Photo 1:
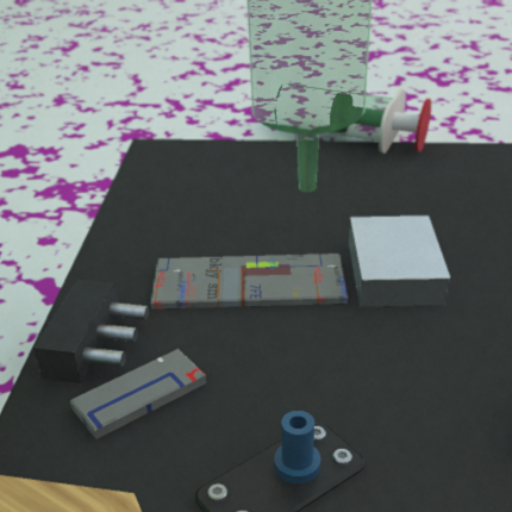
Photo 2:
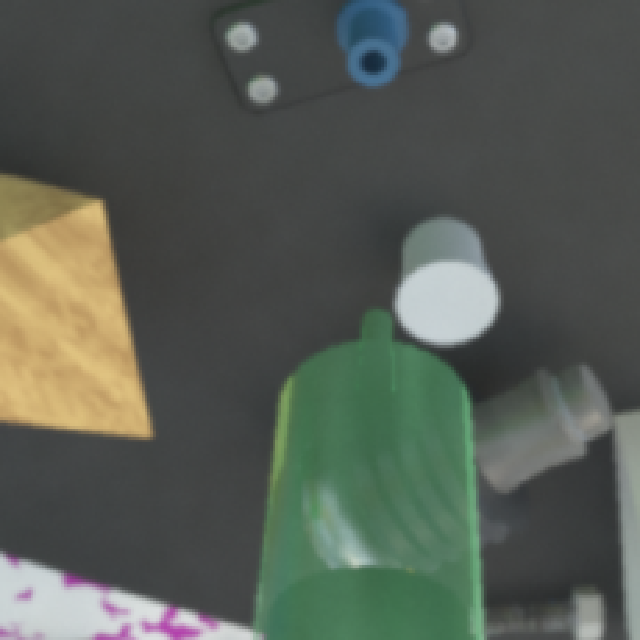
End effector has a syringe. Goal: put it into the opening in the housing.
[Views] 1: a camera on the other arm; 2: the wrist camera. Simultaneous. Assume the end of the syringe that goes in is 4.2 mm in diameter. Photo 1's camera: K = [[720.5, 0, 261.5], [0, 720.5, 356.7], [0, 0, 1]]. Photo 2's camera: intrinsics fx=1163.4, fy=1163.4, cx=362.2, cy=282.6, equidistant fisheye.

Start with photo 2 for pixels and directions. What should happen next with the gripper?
Shift the syringe 2.5 mm closer to the camera. Then slide it straight in.
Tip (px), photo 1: x=307, y=187
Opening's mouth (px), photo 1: x=298, y=422
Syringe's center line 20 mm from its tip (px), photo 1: x=308, y=86
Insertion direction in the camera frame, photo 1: [0.02, 0.75, 0.66]
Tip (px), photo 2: x=377, y=320
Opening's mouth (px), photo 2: x=373, y=62
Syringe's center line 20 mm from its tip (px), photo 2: x=374, y=439
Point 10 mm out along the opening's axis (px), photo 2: x=373, y=88
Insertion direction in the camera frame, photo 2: [0.00, -0.57, 0.82]
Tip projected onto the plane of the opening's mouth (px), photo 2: x=373, y=76
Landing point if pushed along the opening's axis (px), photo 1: x=301, y=429
